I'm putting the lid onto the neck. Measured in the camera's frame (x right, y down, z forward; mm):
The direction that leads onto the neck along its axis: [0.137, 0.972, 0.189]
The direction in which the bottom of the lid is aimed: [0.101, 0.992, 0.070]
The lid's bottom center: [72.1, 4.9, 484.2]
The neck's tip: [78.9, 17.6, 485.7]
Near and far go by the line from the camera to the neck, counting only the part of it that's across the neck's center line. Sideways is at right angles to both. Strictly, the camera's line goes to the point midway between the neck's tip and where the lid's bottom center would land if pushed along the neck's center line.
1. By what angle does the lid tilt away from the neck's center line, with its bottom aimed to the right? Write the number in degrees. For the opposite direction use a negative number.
-1
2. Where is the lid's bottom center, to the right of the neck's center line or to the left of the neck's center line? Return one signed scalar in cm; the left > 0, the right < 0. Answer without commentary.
0.51
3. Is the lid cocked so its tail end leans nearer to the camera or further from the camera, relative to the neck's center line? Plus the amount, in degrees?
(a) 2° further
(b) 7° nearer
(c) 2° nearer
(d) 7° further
d
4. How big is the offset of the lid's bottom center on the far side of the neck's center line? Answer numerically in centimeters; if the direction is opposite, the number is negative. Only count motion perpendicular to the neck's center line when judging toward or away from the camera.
0.03
